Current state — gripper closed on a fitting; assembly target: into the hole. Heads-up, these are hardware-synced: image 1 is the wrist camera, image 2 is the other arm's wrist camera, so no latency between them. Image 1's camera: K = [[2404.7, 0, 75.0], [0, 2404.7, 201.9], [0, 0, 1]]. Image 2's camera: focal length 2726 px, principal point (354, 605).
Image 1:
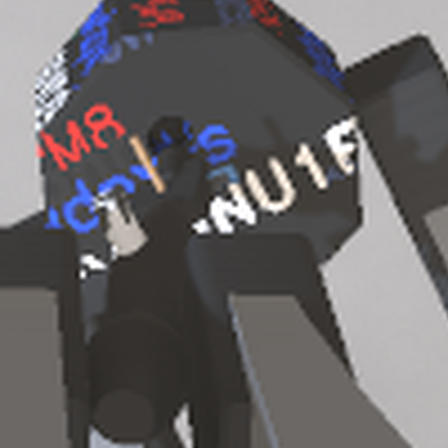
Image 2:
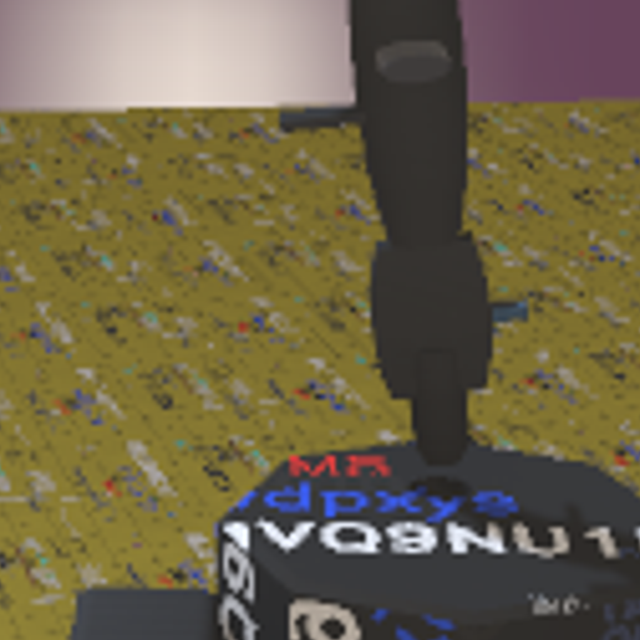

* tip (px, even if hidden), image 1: (178, 159)
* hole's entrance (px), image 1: (170, 138)
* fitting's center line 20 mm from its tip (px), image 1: (159, 252)
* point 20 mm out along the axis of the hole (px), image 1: (186, 223)
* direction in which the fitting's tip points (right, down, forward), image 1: [0.11, -0.38, 0.92]
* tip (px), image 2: (443, 460)
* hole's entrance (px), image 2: (440, 488)
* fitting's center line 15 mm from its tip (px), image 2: (423, 230)
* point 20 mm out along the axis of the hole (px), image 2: (458, 185)
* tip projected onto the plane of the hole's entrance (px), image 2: (441, 495)
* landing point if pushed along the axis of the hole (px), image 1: (176, 150)

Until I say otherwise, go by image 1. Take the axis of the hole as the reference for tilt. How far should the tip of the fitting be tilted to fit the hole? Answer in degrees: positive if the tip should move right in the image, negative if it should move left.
-8.2°

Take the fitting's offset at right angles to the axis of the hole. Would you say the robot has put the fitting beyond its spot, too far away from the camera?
Yes

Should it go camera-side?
Yes.

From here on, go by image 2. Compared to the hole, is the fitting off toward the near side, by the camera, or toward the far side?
Toward the near side, 1.2 mm.

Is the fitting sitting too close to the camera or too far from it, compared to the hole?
Too close
